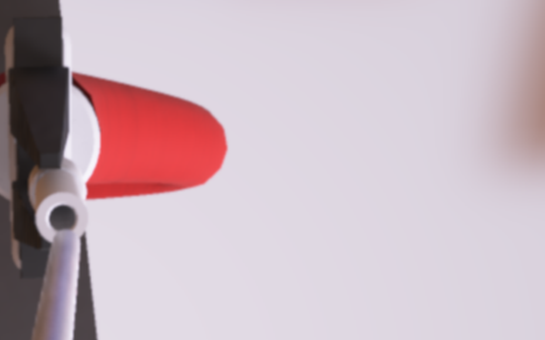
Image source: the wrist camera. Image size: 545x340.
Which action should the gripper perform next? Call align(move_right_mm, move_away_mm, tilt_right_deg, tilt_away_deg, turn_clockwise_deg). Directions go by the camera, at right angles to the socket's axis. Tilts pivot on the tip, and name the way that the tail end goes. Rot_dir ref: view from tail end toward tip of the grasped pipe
align(0.2, -3.0, 5, 3, 0)
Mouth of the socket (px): [62, 218]
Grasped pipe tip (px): [66, 243]
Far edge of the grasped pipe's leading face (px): [68, 256]
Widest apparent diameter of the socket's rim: 28 px
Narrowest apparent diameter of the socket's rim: 27 px
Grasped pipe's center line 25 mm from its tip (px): [61, 274]
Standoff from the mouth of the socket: 1.2 cm
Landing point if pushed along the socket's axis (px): [63, 229]
